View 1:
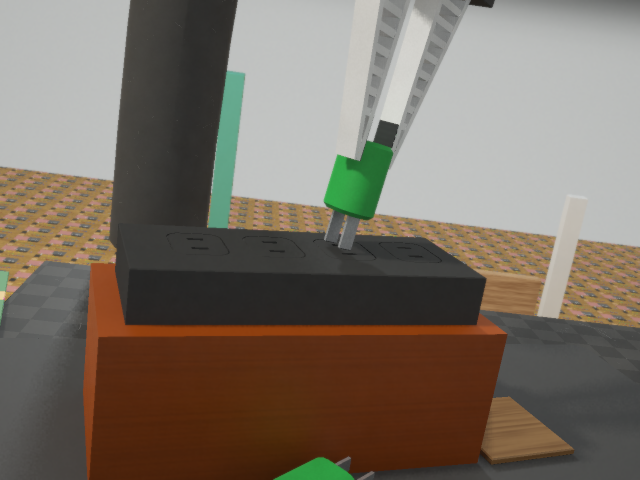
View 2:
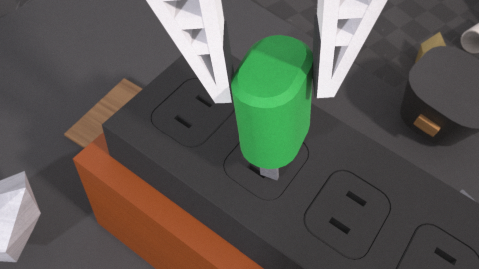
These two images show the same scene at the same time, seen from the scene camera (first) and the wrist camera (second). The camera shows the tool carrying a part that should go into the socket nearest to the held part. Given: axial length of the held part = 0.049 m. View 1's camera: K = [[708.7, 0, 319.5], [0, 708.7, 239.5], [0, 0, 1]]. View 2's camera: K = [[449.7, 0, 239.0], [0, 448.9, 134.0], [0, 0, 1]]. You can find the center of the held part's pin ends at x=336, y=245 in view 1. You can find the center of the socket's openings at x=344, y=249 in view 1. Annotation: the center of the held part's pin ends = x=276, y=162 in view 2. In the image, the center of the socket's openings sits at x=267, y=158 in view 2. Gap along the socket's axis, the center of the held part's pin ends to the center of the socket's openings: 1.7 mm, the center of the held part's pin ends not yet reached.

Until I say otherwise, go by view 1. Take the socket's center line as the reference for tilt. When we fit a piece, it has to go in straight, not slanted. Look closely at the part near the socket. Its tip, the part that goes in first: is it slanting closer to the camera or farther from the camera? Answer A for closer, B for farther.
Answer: A
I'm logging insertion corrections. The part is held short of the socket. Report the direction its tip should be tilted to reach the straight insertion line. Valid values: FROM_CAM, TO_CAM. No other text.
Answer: FROM_CAM
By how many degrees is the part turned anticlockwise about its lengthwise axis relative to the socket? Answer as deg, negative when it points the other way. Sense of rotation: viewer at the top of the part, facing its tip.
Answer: +10
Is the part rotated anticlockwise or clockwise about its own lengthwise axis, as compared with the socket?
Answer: Anticlockwise
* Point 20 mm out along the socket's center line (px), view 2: x=276, y=127
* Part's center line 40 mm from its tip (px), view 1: x=362, y=161
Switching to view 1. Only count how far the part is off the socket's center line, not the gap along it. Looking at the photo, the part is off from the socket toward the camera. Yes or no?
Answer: Yes
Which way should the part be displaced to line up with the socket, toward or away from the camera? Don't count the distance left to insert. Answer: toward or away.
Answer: away
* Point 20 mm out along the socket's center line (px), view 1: x=351, y=207
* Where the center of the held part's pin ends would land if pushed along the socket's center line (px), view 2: x=276, y=164
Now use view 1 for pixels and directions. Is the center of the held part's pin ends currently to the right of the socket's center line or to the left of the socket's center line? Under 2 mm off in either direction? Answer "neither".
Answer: Left
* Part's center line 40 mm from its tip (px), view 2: x=273, y=87
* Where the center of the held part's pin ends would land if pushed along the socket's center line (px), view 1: x=336, y=249
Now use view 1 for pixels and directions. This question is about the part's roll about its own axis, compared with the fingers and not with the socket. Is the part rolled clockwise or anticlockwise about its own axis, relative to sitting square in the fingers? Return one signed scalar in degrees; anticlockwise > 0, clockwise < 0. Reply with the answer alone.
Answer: -25
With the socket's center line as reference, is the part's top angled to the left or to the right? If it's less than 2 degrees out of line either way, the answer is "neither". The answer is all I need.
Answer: Right
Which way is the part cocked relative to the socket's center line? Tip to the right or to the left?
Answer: Left
